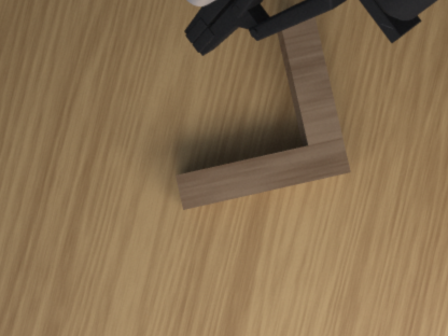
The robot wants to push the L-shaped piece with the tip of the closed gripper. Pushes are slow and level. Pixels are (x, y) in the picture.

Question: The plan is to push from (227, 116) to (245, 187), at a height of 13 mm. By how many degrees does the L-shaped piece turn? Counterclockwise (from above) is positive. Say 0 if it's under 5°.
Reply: 18
